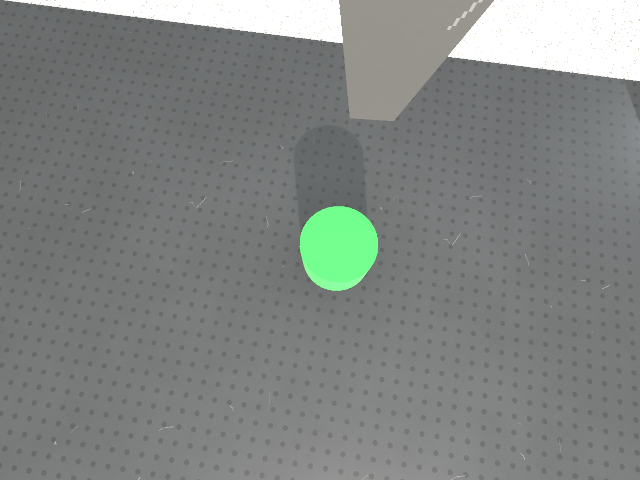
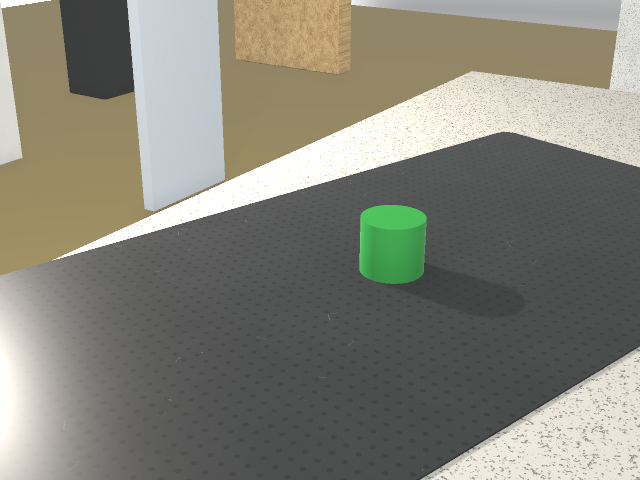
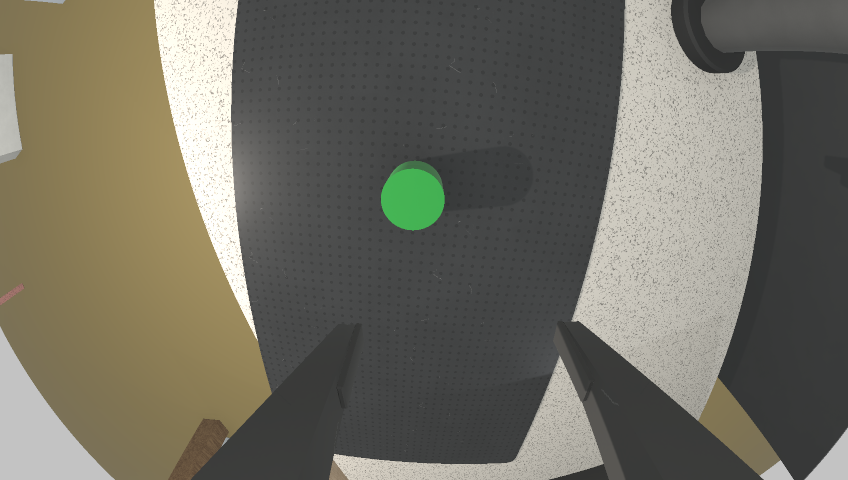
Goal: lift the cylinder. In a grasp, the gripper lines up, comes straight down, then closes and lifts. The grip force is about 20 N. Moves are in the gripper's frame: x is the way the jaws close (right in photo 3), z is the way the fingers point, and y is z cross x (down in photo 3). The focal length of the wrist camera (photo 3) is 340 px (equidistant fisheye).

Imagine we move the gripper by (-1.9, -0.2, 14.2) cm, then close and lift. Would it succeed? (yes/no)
no
